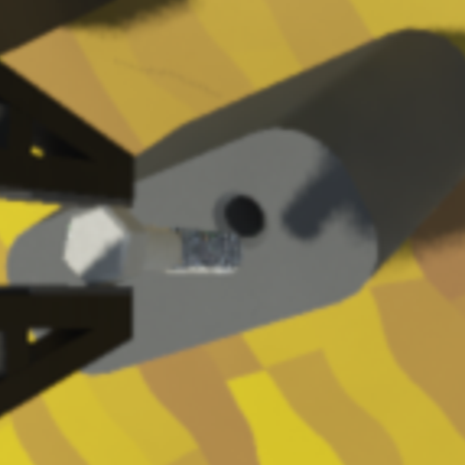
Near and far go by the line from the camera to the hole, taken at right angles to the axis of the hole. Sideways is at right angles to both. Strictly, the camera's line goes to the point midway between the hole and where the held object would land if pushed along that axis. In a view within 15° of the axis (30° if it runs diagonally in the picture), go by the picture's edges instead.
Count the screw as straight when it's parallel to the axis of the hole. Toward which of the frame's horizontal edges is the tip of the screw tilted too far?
Toward the bottom edge
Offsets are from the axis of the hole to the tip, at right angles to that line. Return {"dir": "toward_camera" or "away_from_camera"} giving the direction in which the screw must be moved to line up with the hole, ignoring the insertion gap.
{"dir": "away_from_camera"}
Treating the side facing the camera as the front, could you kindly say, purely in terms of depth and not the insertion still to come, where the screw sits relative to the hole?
In front of it
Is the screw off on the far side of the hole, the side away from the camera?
No
